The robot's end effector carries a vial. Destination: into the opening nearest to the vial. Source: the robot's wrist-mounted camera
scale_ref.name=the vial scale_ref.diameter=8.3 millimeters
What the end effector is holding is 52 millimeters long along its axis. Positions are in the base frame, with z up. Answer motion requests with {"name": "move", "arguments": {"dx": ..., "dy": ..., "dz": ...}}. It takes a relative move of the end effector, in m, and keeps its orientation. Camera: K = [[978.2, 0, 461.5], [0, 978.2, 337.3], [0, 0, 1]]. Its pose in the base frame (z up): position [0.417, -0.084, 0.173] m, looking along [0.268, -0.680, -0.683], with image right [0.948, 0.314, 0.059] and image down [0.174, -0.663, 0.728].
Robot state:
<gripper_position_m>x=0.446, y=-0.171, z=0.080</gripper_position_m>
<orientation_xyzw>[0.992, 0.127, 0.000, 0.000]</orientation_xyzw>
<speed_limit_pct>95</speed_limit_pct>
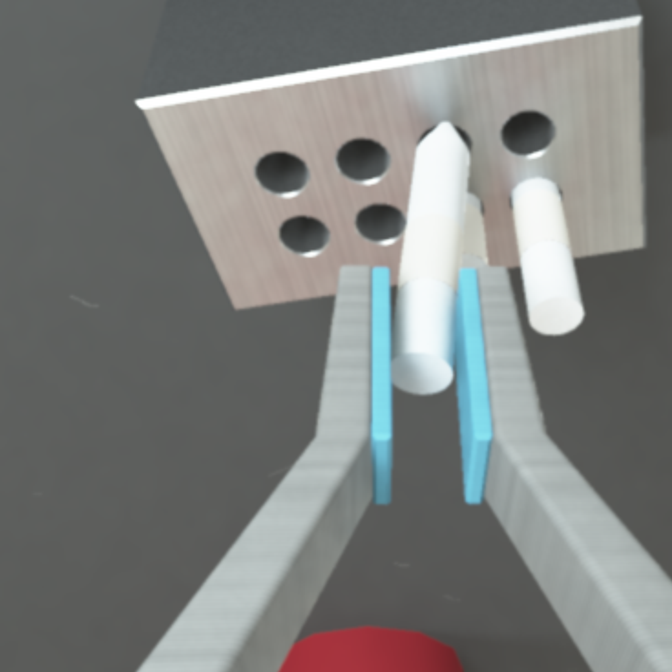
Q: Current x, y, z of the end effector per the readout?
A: x=0.446, y=-0.171, z=0.080
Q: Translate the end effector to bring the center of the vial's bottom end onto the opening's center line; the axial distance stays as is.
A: {"name": "move", "arguments": {"dx": 0.001, "dy": -0.004, "dz": 0.000}}
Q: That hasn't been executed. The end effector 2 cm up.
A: {"name": "move", "arguments": {"dx": 0.000, "dy": 0.000, "dz": 0.020}}
